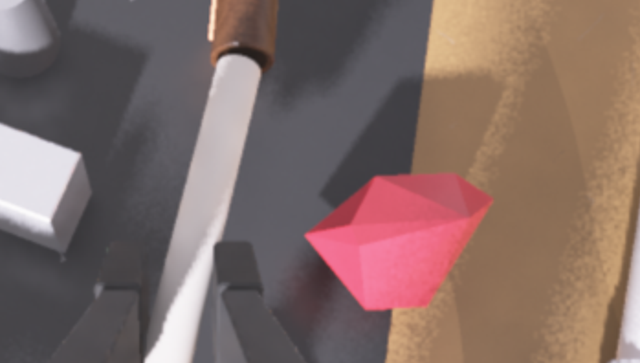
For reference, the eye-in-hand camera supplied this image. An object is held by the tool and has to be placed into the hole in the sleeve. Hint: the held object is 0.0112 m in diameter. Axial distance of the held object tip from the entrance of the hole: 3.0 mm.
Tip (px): (238, 69)
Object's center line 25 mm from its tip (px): (217, 155)
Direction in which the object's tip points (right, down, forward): [0.23, -0.92, 0.31]
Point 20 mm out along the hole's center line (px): (236, 133)
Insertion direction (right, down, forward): [0.09, -0.97, 0.24]
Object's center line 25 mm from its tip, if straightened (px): (231, 161)

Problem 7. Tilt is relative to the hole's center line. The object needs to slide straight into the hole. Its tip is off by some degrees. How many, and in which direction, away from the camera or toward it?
5.3 degrees, away from the camera.

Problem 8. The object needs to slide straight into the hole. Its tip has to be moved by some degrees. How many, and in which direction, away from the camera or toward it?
5.3 degrees, toward the camera.

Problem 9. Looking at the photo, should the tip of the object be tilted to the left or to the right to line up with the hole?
To the left.

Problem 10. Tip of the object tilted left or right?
Right

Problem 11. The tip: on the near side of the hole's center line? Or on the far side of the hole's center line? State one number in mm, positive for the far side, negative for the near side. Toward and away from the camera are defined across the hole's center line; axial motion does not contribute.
-1
